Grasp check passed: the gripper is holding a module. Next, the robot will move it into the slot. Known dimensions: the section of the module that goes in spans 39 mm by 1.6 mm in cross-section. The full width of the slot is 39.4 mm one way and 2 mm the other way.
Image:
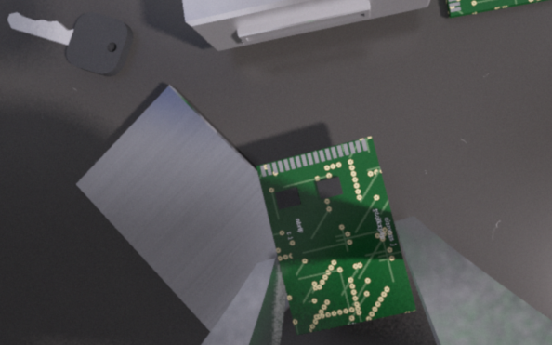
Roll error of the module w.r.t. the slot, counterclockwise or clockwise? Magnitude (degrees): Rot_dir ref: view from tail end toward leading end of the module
Counterclockwise, 1.4 deg
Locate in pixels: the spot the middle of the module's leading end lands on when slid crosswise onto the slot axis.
x=325, y=147
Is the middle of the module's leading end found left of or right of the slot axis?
Left
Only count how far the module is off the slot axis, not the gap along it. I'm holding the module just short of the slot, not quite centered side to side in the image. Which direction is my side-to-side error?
Leftward.
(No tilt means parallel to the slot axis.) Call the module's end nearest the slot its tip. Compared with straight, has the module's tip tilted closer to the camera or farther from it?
Closer to the camera.
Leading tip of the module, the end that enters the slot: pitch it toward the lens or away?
Away
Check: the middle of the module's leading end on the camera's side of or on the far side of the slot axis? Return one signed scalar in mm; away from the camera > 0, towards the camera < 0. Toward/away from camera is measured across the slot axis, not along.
3.4
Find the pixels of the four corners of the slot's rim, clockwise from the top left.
x=245, y=38, x=364, y=13, x=364, y=16, x=248, y=41
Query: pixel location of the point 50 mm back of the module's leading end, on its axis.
x=351, y=303
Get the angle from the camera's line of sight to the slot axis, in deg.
61.2 deg
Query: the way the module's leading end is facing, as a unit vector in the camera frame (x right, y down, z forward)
[-0.24, -0.97, 0.04]
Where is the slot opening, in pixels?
x=305, y=27
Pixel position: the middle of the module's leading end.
x=313, y=151
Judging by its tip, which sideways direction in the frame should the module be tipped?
Right
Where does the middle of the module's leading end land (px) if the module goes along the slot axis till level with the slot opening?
x=293, y=34
